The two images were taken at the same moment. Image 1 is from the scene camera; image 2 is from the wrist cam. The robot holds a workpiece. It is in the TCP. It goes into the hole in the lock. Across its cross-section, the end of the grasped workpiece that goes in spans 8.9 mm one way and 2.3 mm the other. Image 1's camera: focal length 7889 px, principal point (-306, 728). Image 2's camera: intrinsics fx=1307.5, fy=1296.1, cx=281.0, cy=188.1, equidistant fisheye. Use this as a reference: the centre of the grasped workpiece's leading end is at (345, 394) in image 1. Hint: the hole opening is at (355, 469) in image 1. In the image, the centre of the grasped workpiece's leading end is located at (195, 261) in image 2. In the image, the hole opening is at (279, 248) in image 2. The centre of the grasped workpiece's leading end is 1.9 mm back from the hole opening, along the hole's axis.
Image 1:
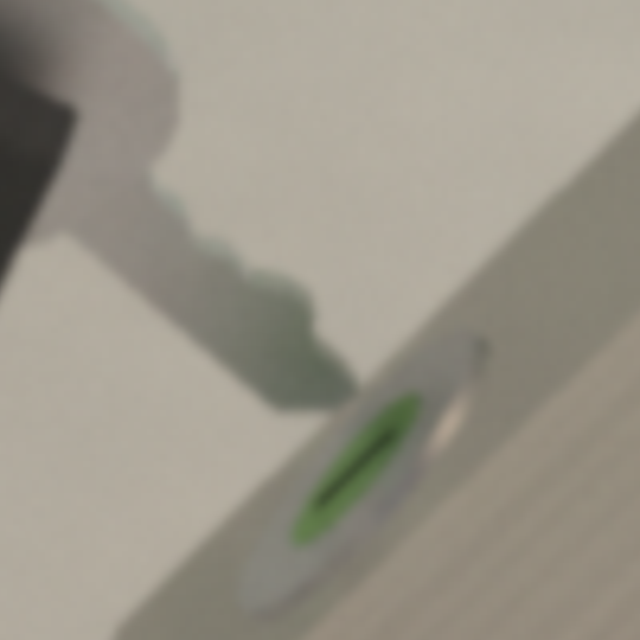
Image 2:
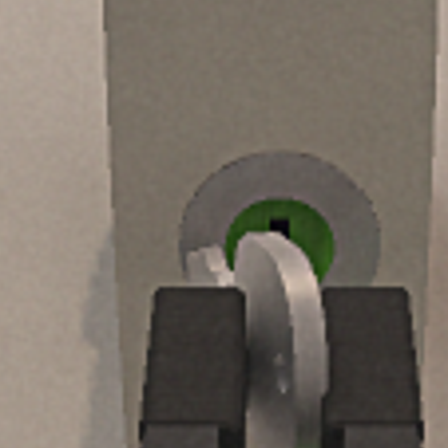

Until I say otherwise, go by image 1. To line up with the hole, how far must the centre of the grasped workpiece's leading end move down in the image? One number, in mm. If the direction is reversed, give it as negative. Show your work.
Tip at (345, 394), hole at (355, 469)
Gap along the axis ≈ 1.9 mm
Pushed straight in, it lands at (364, 410)
Its miss has a component of 51.5 px up in the image
Scale that way ≈ 13.18 px/mm
Offset = 51.5 / 13.18 = 3.9 mm
Answer: 3.9
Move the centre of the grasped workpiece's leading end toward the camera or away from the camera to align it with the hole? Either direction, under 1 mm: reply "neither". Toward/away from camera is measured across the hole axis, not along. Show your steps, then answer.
Image 1: tip at (345, 394), hole at (355, 469)
Image 2: tip at (195, 261), hole at (279, 248)
Let g be the gap along the axis, d the offset away from image 1's camera, and s the offset downward in image 1
s ≈ -3.9 mm
In image 1 it looks 4.3 mm out along the axis: 0.97 g + 0.22 d = 4.3
In image 2 it looks -11.3 mm across the axis (right is positive): -0.9 d + 0.44 s = -11.3
Solving: g = 2.0 mm, d = 10.6 mm
Answer: Toward
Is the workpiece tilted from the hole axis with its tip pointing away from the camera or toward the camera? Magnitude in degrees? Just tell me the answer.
Away, 19°
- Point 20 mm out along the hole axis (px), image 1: (154, 305)
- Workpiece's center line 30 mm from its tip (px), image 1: (85, 170)
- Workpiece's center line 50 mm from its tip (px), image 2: (306, 382)
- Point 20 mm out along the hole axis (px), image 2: (279, 313)
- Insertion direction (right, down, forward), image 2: [0.00, -0.35, 0.94]
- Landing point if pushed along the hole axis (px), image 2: (196, 255)
